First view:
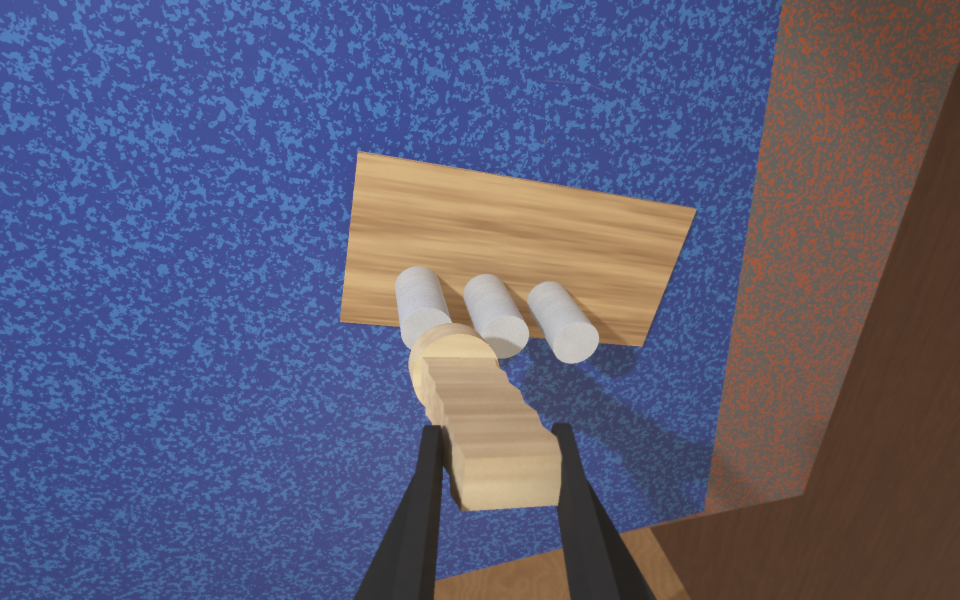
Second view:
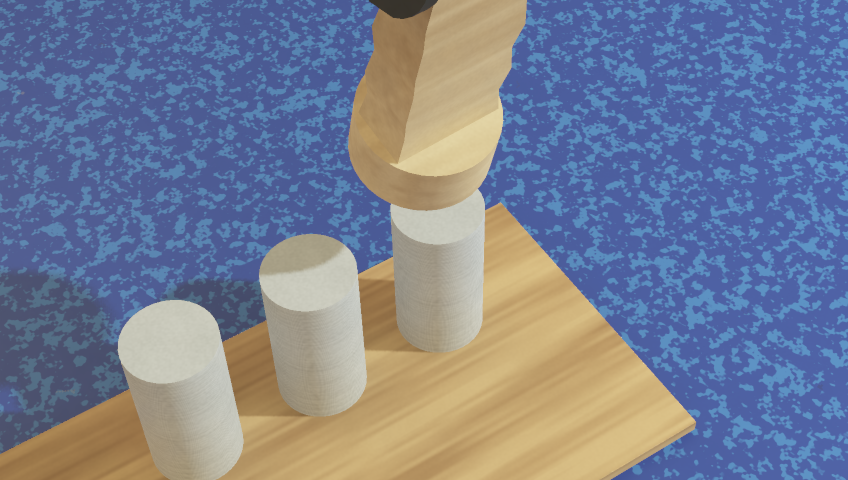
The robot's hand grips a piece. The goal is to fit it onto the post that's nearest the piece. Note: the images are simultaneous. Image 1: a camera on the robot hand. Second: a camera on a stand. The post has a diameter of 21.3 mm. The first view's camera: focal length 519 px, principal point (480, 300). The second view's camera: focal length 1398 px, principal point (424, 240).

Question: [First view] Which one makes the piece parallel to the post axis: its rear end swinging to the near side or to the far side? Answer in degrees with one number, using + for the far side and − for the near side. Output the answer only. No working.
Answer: 14

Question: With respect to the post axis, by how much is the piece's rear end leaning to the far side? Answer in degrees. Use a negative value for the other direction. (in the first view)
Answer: -14

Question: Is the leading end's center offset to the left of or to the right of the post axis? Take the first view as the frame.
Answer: Right

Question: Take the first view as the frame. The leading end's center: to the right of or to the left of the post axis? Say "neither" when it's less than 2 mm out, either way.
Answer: Right

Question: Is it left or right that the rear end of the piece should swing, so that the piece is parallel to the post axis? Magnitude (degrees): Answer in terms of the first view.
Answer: Left, 5 degrees

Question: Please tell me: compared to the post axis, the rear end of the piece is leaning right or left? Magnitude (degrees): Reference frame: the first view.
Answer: Right, 5 degrees
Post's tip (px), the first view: (427, 331)
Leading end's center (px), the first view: (449, 362)
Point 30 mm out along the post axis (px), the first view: (436, 374)
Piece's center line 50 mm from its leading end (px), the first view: (481, 422)
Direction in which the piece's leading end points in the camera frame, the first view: [-0.23, -0.22, 0.95]
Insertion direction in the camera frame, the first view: [-0.20, -0.46, 0.87]
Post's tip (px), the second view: (437, 207)
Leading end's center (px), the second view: (420, 147)
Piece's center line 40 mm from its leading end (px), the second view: (446, 36)
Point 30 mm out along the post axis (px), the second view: (436, 114)
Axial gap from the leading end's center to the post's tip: 2.45 cm
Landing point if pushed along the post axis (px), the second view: (422, 222)
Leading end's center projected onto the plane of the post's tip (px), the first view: (440, 328)
